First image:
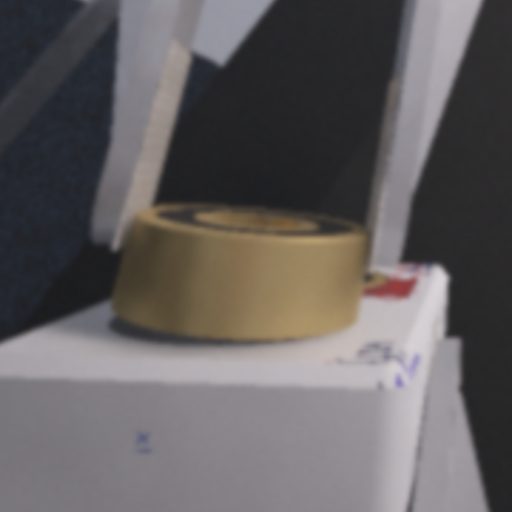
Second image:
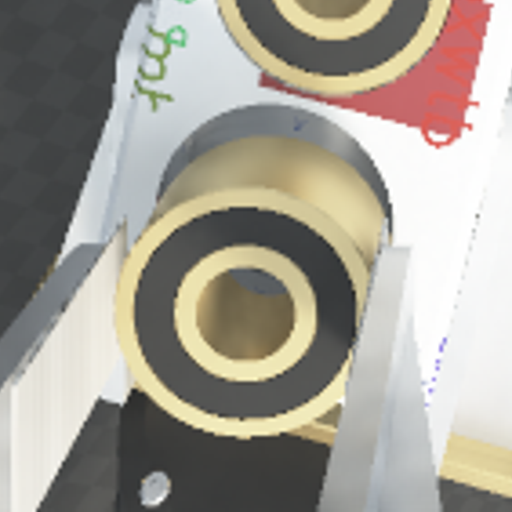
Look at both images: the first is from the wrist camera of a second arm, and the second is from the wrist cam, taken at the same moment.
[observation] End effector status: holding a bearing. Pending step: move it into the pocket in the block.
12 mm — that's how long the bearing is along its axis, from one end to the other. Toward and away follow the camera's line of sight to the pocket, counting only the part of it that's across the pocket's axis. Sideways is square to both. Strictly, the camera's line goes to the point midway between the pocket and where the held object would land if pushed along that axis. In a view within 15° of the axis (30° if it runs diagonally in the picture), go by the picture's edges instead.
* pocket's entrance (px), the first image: (239, 317)
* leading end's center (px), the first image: (239, 308)
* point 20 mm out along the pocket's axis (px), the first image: (259, 174)
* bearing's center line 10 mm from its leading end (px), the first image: (255, 233)
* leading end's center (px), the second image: (270, 251)
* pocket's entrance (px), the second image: (273, 222)
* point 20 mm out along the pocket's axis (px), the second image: (219, 326)
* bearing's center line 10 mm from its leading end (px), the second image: (249, 304)
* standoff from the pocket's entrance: 1.7 mm
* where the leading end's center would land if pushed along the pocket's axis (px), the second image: (274, 243)
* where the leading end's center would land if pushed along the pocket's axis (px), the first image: (237, 321)
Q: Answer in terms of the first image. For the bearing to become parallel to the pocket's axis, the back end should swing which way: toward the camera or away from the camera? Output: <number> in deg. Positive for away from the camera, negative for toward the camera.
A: 1
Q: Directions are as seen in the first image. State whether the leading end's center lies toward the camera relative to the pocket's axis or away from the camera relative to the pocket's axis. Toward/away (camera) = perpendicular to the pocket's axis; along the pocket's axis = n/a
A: toward
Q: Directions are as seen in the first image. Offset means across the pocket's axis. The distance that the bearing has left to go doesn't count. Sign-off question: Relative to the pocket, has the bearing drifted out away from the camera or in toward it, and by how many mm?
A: In toward the camera, 3.2 mm
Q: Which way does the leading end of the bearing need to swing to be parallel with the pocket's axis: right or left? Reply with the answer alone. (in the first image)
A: right
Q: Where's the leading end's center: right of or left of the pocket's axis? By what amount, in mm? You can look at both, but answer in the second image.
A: right, 1.5 mm
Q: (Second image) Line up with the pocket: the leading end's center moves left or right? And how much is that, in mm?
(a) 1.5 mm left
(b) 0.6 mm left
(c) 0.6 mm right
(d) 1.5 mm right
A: a
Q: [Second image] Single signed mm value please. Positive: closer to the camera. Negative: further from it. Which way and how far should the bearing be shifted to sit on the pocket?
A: 2.8
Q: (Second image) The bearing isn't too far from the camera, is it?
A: Yes, it is.
